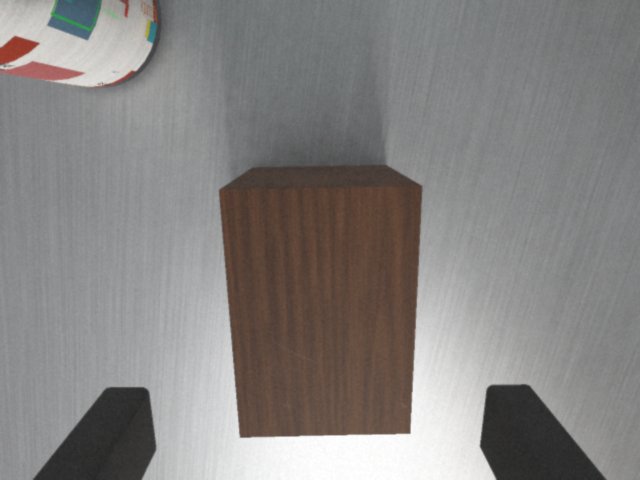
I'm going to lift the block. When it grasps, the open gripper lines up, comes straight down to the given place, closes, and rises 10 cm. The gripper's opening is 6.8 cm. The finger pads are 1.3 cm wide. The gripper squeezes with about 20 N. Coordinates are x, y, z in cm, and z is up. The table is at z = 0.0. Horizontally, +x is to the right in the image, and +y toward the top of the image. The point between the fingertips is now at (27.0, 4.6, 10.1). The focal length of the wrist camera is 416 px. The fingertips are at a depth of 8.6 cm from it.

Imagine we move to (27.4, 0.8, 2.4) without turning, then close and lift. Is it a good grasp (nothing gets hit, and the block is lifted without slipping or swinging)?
Yes.

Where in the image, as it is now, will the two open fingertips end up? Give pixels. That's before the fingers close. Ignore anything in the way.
(244, 371) and (410, 370)

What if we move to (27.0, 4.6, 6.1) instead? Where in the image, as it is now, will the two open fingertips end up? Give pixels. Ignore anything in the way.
(203, 329) and (431, 327)

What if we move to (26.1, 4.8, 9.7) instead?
(118, 400) and (436, 397)
